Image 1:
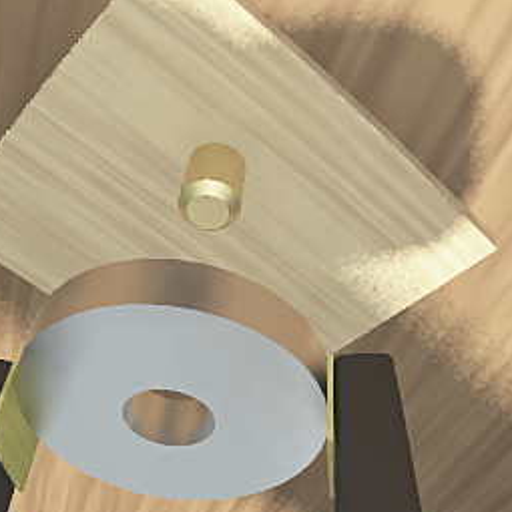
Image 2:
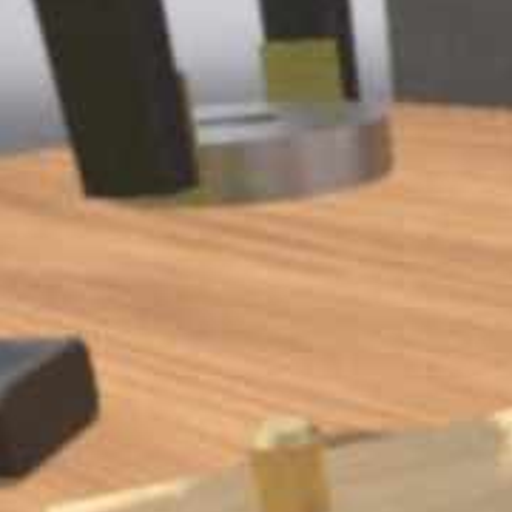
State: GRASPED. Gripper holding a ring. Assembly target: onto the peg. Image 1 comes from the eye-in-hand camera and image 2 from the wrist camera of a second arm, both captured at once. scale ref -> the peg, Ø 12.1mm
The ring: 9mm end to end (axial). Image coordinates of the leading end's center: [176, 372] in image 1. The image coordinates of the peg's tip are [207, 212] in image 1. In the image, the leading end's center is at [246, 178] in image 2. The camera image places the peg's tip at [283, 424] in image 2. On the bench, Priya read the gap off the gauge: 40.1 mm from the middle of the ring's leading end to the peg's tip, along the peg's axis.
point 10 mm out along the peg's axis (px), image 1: [201, 245]
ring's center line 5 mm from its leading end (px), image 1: [172, 399]
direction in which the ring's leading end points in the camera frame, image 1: [0.04, -0.71, 0.70]
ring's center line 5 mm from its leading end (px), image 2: [241, 145]
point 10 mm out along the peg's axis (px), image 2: [275, 367]
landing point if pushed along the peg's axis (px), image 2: [281, 424]
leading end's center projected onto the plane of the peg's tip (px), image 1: [207, 210]
